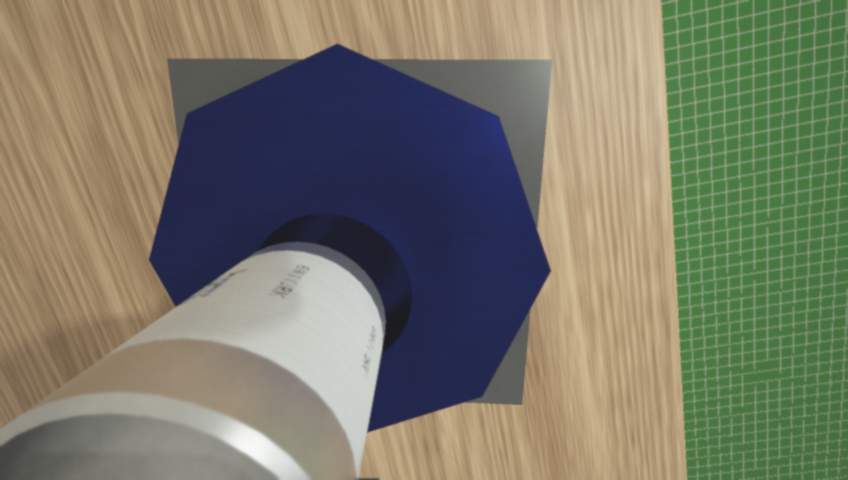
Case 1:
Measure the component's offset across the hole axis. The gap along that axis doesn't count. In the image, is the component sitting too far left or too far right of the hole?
Left
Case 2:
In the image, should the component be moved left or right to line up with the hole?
Right
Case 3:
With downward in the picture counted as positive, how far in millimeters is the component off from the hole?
+4 mm
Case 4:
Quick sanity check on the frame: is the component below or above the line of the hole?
Below
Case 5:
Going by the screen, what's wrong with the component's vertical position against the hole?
It's low
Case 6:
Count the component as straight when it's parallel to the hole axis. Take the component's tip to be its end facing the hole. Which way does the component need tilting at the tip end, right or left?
Right
